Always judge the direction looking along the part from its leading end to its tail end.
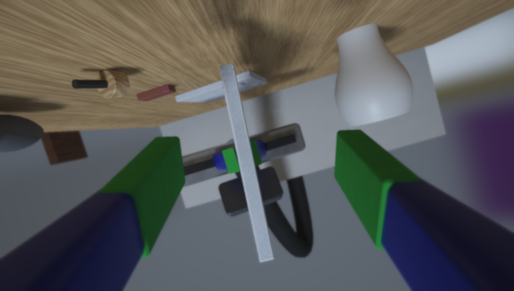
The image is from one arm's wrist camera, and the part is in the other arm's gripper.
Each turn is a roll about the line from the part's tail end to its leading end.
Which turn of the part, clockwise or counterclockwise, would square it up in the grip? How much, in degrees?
5° counterclockwise
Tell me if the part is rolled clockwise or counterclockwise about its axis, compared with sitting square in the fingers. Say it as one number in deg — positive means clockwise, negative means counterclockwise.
5
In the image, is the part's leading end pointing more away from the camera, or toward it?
toward
